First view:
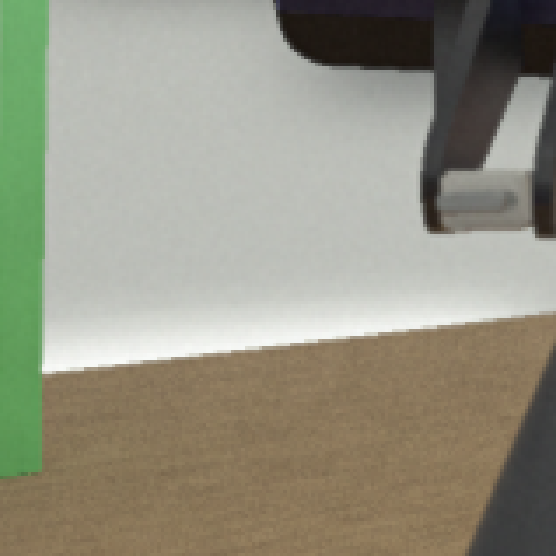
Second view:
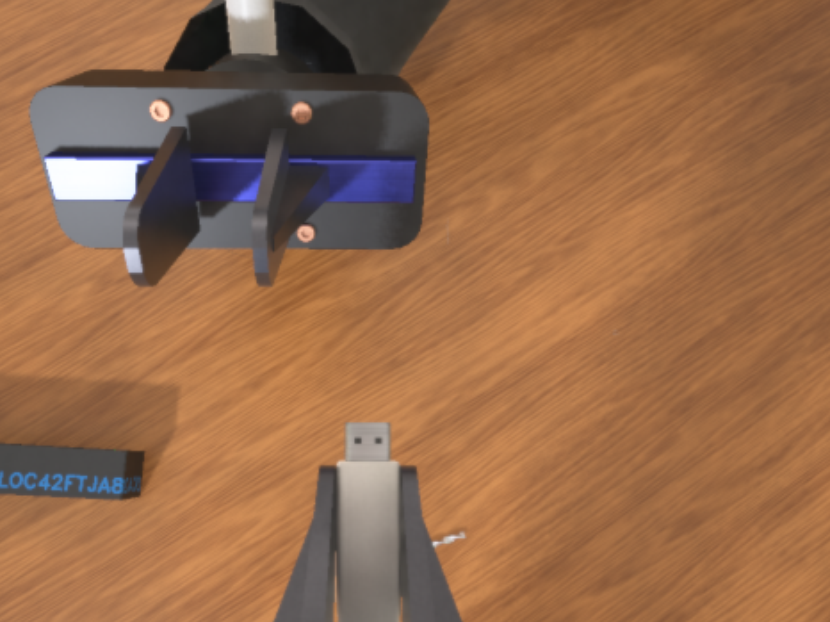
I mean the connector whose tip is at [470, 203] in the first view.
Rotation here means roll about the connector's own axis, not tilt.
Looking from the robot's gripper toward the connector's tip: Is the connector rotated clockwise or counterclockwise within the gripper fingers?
Clockwise
